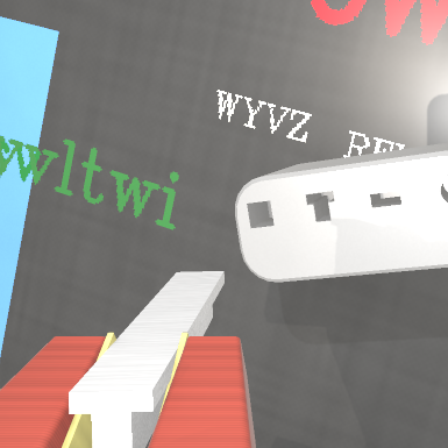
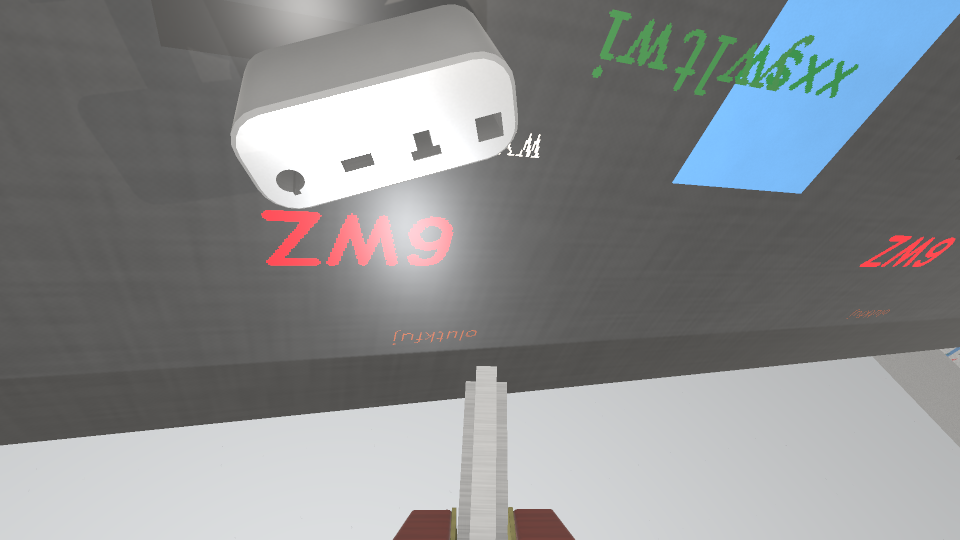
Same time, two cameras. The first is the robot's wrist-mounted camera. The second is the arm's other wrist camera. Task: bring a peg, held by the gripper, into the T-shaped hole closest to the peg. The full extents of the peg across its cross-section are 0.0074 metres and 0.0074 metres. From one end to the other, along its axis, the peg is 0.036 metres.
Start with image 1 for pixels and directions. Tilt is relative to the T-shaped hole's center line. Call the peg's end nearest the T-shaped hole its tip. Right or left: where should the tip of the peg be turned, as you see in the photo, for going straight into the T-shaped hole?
right

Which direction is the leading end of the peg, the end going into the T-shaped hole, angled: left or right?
left

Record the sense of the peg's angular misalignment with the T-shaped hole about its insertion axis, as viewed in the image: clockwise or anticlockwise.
clockwise

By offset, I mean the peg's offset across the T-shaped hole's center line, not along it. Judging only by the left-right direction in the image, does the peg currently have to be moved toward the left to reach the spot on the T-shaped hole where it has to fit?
Yes
